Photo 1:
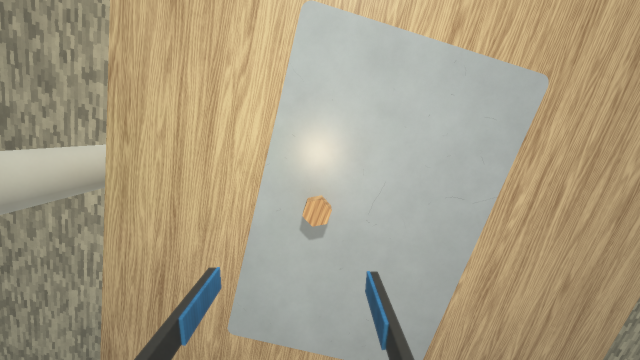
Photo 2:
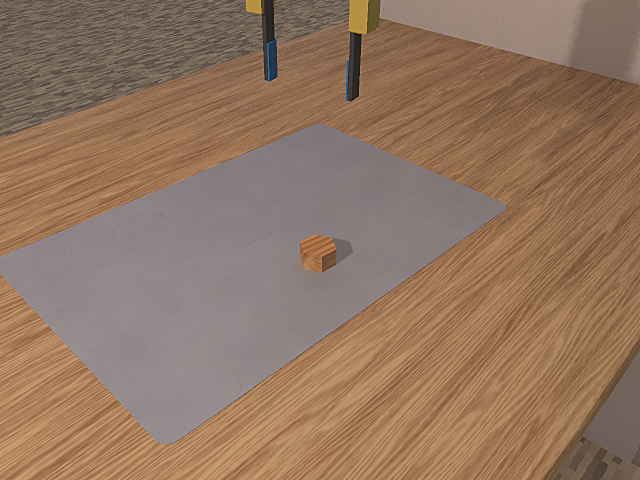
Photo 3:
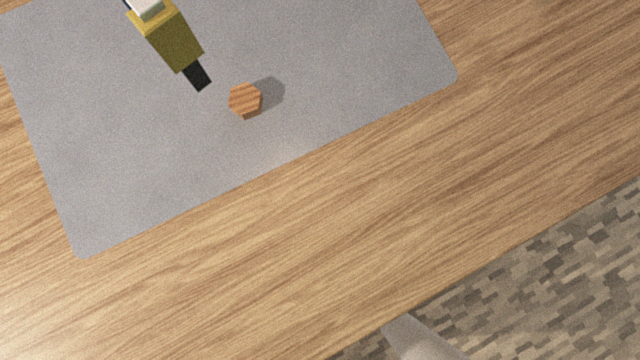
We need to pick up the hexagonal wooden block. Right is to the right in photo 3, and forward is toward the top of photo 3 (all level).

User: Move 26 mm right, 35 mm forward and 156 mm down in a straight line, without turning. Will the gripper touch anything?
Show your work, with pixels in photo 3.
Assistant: Path of the gripper's tip: (168, 43) to (250, 85)
Height above the table: 191 mm to 35 mm
Nothing is in the way.
Answer: No
